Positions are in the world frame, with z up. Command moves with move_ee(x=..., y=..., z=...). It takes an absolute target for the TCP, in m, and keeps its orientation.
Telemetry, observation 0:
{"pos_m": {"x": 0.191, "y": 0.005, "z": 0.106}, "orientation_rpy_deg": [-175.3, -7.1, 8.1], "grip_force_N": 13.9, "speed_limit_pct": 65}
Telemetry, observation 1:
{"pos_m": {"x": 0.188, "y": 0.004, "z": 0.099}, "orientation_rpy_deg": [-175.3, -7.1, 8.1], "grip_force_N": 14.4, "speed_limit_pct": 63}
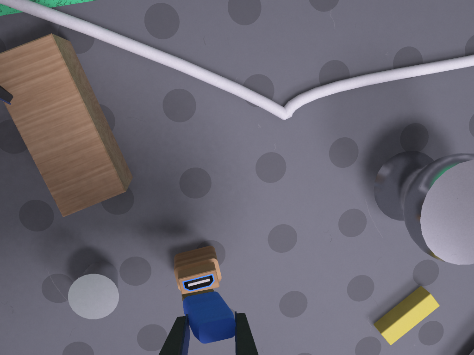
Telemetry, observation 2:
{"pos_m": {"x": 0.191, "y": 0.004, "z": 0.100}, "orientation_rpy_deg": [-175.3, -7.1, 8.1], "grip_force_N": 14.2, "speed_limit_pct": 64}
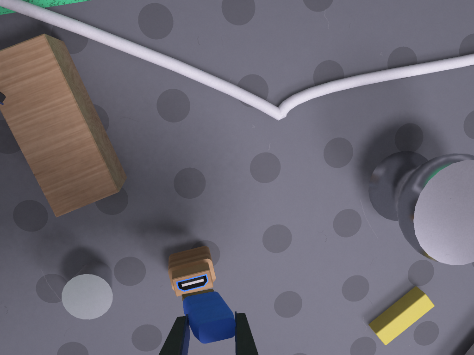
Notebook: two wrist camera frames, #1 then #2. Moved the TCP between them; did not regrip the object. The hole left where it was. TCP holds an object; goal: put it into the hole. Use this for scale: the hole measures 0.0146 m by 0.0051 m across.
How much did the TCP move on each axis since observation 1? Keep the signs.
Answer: {"x": 0.003, "y": 0.000, "z": 0.001}
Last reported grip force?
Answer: 14.2 N
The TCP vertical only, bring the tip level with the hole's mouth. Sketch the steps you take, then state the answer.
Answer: Now at {"x": 0.191, "y": 0.004, "z": 0.100}
Move by {"x": 0.000, "y": 0.000, "z": -0.025}
x: 0.191 + 0.000 = 0.191
y: 0.004 + 0.000 = 0.004
z: 0.100 - 0.025 = 0.075
So: move_ee(x=0.191, y=0.004, z=0.075)
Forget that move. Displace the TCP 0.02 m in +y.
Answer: move_ee(x=0.191, y=0.024, z=0.100)
